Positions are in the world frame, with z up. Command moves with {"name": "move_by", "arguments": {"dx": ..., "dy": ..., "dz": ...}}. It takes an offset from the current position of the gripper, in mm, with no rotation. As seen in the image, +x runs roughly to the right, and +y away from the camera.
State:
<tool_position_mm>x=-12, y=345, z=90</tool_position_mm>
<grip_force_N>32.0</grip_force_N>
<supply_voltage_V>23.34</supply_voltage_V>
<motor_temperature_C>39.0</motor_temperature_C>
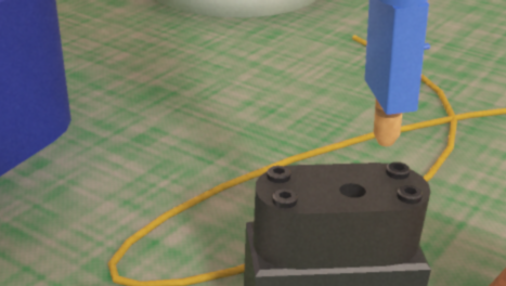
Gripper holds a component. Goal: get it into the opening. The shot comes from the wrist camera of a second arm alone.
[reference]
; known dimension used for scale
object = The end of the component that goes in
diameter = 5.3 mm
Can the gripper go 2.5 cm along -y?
{"name": "move_by", "arguments": {"dx": 0, "dy": -25, "dz": 0}}

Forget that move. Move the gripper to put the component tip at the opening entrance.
{"name": "move_by", "arguments": {"dx": -6, "dy": -4, "dz": -10}}
